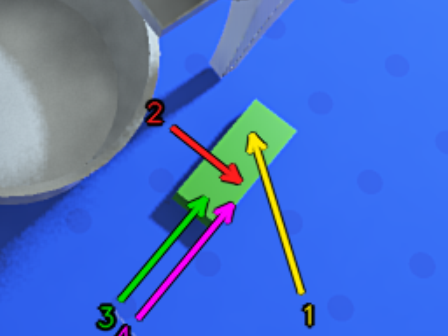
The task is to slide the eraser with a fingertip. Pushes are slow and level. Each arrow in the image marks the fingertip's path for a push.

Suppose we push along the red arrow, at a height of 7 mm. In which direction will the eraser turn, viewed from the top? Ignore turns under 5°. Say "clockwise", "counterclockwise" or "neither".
counterclockwise
